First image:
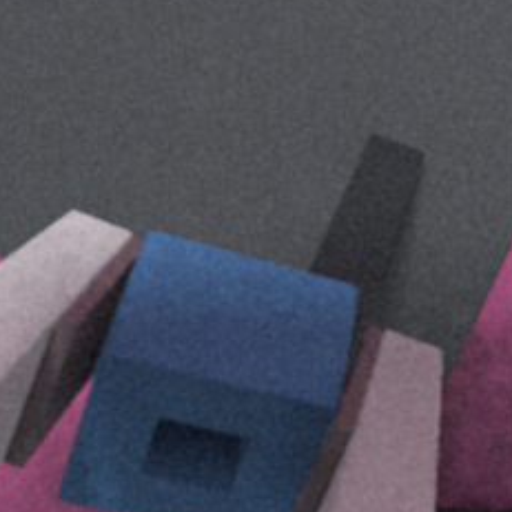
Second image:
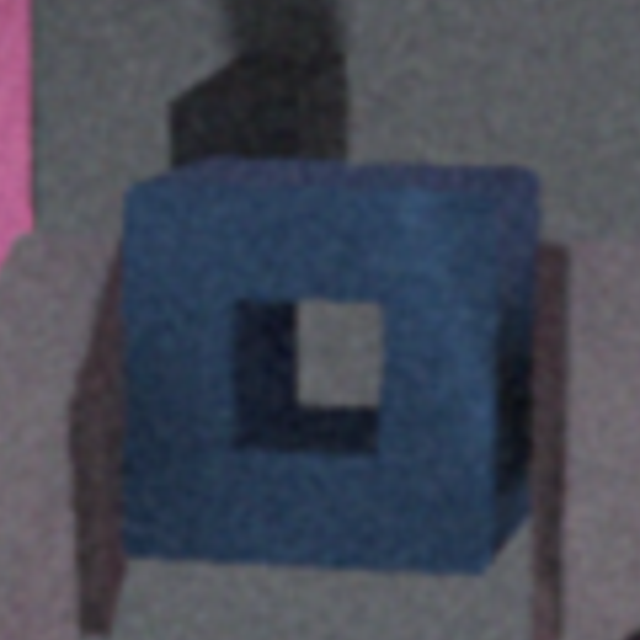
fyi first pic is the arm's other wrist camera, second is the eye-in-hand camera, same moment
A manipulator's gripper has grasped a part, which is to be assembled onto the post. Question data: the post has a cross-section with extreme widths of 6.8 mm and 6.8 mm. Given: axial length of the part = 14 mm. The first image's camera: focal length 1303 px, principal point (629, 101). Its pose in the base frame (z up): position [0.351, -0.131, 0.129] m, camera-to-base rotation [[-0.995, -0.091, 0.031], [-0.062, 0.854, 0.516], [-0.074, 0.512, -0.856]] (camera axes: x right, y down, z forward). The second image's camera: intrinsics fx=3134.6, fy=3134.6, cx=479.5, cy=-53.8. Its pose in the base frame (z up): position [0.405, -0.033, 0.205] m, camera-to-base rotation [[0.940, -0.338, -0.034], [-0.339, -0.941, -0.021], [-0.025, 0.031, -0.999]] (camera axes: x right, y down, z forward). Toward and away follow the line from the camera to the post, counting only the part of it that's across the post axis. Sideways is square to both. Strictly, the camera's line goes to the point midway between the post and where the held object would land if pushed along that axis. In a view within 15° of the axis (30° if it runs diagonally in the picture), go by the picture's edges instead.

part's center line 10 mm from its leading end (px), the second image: (324, 365)
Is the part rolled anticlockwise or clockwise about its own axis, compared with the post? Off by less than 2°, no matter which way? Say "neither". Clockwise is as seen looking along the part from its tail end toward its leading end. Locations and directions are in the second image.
neither
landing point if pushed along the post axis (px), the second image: (370, 327)
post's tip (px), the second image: (233, 165)
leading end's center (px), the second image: (367, 336)
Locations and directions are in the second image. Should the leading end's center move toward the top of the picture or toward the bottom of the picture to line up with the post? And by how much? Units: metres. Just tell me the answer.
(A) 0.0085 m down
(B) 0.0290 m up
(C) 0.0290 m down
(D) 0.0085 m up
D
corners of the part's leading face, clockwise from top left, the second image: (199, 156), (542, 166), (537, 518), (195, 502)
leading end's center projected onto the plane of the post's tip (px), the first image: (241, 305)
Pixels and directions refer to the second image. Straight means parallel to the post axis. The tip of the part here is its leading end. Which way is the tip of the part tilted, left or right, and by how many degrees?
Right, 8 degrees
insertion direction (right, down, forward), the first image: [0.07, -0.51, 0.86]
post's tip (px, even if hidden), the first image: (293, 395)
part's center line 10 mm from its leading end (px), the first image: (206, 416)
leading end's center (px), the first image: (230, 328)
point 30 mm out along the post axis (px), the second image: (160, 236)
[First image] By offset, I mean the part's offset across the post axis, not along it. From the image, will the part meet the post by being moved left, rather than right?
No
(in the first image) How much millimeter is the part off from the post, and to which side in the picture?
7.6 mm to the left
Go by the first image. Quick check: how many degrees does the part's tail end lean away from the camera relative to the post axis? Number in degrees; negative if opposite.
0
